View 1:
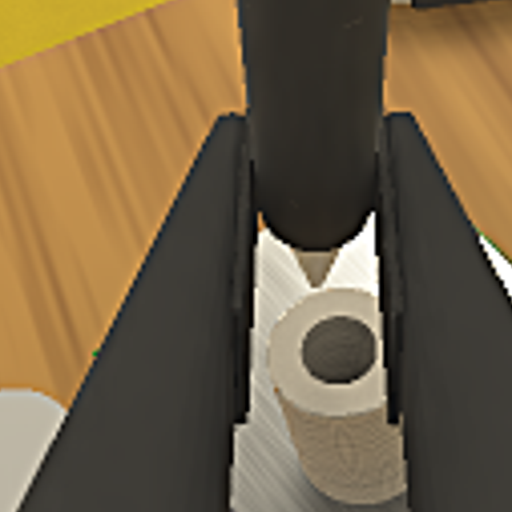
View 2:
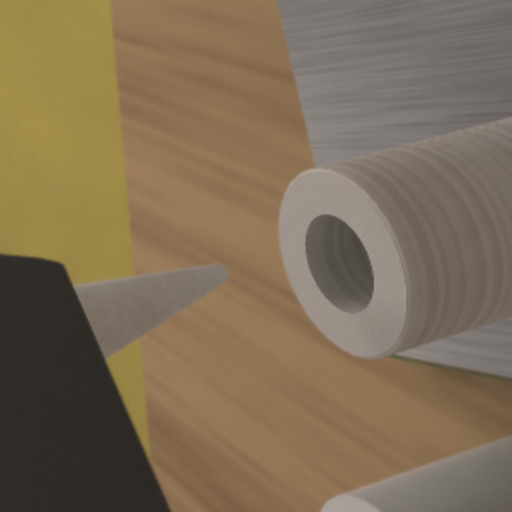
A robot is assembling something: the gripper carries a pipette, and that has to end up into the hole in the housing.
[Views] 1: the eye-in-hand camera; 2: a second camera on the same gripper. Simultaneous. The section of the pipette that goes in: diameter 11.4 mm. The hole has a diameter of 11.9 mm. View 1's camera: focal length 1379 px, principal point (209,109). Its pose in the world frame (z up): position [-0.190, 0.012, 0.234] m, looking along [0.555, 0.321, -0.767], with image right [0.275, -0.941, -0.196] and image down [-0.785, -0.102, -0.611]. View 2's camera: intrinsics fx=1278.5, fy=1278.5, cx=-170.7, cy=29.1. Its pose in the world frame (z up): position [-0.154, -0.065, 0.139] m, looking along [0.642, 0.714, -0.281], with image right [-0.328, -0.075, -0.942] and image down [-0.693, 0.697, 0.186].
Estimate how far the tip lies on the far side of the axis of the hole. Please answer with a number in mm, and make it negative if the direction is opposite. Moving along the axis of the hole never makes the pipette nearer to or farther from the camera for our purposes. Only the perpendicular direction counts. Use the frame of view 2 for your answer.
4.5
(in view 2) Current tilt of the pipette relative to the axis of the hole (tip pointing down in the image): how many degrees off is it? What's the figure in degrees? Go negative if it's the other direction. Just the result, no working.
-4
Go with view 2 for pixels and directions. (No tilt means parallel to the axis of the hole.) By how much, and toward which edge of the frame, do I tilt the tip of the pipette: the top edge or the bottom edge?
4° toward the bottom edge
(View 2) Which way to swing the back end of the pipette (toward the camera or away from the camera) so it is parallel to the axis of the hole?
away
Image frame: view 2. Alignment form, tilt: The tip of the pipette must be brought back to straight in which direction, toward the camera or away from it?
The tip must be brought back 13° toward the camera.
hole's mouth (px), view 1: (339,349)
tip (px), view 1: (316,281)
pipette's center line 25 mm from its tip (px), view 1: (315,217)
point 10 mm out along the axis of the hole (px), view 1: (330,318)
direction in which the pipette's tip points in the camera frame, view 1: [0.07, 0.46, 0.89]
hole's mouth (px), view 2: (338,263)
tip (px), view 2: (220,273)
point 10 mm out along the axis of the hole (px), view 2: (266,284)
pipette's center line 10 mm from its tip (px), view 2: (159,295)
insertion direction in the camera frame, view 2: [0.94, -0.19, 0.28]
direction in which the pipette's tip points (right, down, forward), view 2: [0.85, -0.17, 0.49]
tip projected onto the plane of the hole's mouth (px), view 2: (309,248)
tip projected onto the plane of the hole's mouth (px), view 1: (327,322)
